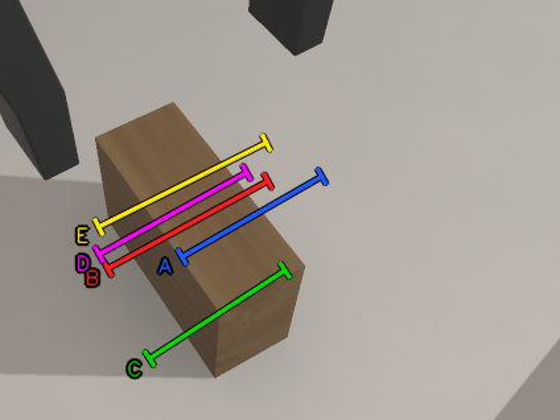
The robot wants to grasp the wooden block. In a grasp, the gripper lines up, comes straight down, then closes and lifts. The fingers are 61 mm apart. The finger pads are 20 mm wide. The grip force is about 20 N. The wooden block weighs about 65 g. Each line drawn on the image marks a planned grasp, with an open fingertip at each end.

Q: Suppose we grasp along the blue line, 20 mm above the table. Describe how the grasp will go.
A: A finger hits the wooden block on the way in.
